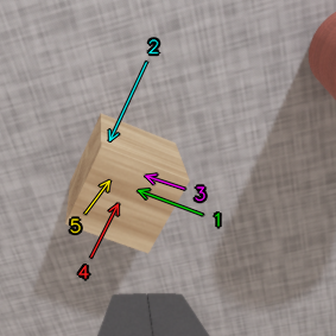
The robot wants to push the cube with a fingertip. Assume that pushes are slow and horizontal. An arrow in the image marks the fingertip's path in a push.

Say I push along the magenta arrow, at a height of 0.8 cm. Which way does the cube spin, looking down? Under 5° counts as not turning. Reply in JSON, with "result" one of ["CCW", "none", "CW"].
{"result": "none"}
